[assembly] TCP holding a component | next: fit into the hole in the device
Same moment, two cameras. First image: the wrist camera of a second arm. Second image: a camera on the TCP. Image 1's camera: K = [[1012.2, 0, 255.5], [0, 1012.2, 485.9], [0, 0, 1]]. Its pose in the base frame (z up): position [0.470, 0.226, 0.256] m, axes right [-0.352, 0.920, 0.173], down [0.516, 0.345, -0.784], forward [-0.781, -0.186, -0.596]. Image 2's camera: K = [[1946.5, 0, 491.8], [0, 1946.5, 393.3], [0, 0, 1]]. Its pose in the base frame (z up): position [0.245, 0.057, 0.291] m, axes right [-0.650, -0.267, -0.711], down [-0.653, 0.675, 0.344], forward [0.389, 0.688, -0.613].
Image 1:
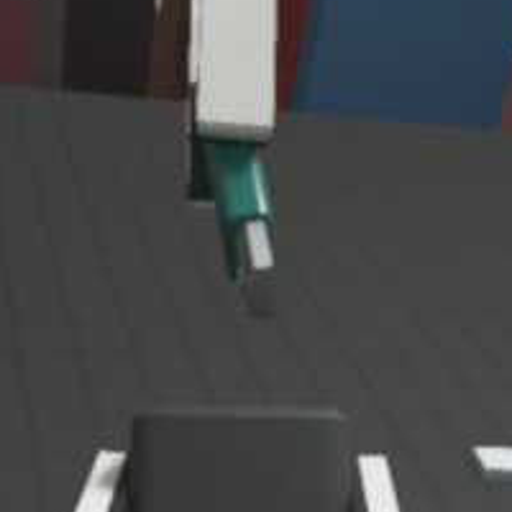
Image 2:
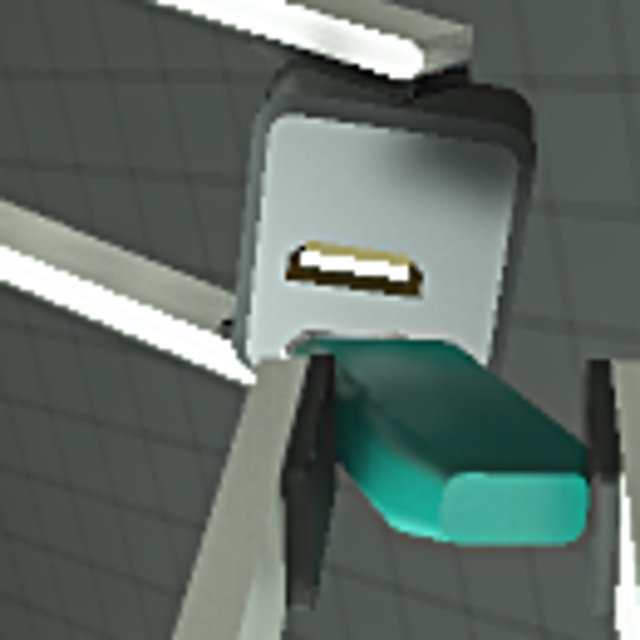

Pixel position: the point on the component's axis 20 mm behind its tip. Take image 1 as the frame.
(239, 198)
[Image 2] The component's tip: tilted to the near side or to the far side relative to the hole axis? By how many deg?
12° to the far side
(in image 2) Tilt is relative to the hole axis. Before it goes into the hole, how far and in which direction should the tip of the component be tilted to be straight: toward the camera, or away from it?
12° toward the camera
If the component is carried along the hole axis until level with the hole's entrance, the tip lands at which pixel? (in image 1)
(256, 422)
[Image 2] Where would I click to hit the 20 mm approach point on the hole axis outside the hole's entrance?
(339, 342)
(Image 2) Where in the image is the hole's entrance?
(355, 268)
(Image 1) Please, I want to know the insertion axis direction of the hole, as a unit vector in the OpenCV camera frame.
[-0.02, 0.99, -0.12]
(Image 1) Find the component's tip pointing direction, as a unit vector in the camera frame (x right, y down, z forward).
[0.16, 0.89, -0.42]
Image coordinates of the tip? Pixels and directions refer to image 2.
(351, 354)
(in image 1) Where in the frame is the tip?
(258, 295)
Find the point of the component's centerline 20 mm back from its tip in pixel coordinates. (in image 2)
(411, 410)
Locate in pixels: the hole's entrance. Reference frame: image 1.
(250, 420)
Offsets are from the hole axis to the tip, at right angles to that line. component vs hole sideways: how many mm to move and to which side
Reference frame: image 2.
1 mm, left
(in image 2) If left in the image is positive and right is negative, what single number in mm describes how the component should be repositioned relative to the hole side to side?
+1 mm
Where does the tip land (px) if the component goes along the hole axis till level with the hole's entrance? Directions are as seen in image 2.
(366, 278)
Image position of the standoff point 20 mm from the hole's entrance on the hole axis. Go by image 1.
(253, 295)
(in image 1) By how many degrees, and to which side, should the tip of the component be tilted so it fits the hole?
10° to the left
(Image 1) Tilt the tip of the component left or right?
Left
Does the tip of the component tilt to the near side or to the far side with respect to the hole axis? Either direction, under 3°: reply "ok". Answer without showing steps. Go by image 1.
near side
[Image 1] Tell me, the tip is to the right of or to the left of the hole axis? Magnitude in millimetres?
1 mm right
